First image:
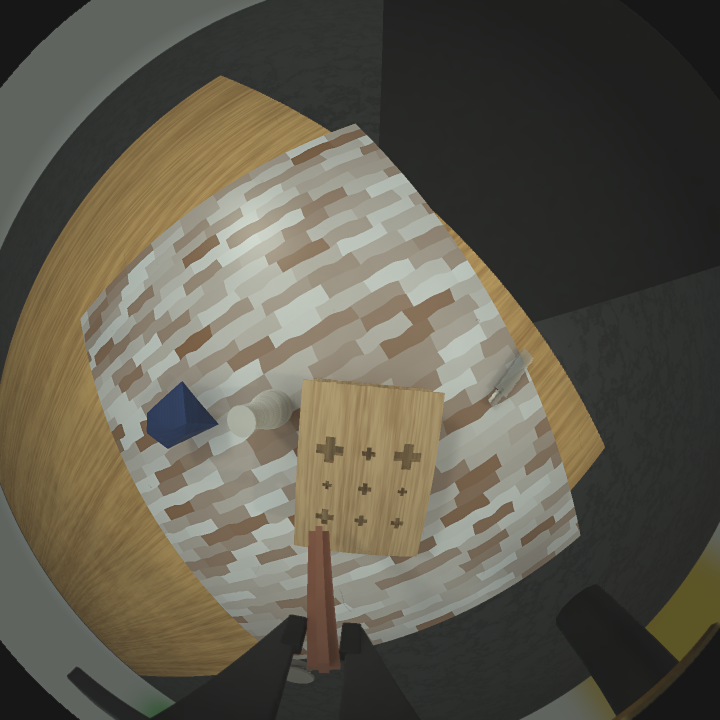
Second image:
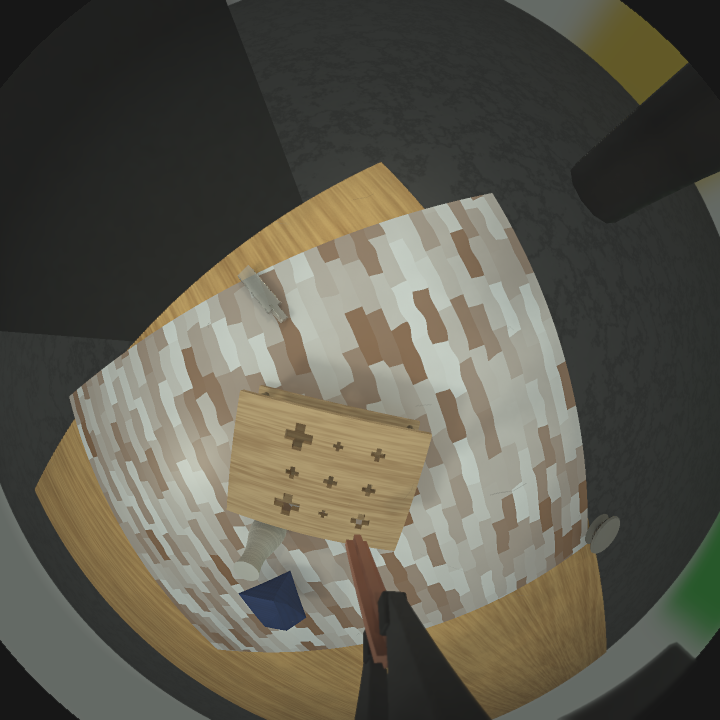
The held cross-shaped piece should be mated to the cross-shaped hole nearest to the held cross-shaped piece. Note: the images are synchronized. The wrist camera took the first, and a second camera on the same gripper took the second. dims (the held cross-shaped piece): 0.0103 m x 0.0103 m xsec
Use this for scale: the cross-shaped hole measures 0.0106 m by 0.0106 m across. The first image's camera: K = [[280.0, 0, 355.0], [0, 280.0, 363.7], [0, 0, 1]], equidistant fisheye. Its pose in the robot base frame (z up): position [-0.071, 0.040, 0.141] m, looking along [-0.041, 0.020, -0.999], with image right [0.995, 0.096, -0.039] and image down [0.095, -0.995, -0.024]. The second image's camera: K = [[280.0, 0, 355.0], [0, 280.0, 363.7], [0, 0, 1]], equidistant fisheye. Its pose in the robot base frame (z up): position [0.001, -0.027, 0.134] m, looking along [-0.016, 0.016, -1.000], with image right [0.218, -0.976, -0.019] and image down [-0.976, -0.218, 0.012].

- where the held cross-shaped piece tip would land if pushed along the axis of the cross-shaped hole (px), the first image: (324, 513)
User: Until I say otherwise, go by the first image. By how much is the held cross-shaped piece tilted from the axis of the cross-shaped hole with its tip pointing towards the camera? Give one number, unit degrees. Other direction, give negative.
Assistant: +5
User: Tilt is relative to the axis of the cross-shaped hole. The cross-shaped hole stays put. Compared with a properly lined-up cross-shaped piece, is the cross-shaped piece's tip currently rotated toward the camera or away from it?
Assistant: The tip is rotated 5° toward the camera.
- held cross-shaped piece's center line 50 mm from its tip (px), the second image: (376, 606)
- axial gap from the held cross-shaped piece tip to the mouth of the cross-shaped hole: 21.5 mm
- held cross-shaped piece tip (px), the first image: (318, 533)
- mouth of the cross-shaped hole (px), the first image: (324, 516)
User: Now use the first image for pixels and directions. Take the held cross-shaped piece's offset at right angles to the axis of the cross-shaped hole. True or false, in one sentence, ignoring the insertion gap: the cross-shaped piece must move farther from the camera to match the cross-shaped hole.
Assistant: True, it must move farther from the camera.
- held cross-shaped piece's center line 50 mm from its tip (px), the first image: (321, 612)
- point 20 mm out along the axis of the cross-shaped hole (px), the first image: (319, 534)
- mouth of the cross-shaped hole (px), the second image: (359, 521)
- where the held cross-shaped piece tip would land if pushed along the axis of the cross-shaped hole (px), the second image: (356, 521)
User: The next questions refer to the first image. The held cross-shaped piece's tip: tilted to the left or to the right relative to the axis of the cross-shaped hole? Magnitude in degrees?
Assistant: left, 11°
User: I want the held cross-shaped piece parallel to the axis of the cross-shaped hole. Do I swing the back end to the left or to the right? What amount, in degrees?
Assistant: left, 11°
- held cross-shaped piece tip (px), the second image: (355, 543)
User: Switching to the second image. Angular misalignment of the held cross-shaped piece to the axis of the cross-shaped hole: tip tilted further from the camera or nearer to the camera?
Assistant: further
